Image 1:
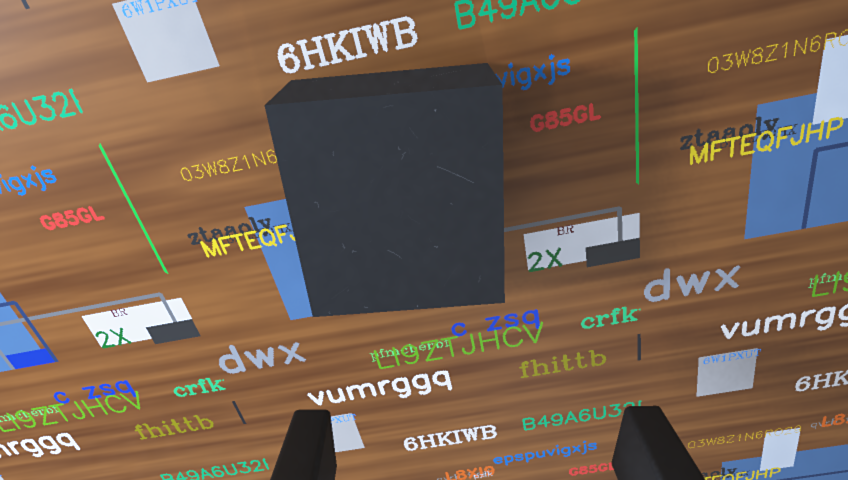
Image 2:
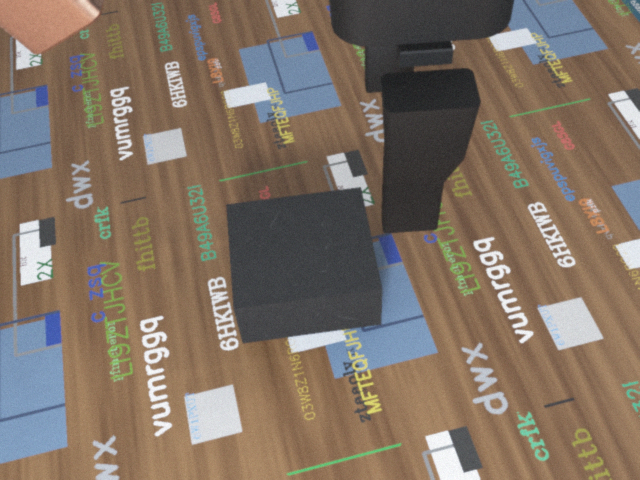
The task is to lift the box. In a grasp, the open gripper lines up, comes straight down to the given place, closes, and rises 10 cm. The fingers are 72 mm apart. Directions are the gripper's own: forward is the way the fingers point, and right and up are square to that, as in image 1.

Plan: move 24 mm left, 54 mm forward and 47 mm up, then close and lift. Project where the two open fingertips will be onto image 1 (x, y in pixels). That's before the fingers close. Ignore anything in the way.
(266, 187) and (505, 185)

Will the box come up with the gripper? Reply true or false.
true

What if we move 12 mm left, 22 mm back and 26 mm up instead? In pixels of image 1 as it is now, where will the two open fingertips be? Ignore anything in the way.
(243, 440) and (616, 436)
